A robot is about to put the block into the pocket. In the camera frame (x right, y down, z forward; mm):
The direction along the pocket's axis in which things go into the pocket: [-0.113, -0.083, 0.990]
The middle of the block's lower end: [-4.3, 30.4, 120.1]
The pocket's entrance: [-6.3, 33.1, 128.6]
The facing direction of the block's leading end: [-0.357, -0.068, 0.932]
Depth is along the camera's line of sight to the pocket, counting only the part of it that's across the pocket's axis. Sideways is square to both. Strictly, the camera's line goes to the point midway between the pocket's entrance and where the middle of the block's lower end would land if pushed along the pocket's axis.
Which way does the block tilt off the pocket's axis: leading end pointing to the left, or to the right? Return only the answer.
Left
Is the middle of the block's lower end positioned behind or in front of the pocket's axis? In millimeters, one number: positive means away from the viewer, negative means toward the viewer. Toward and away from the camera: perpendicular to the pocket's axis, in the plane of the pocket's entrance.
-3
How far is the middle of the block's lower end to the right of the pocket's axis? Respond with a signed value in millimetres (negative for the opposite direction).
2
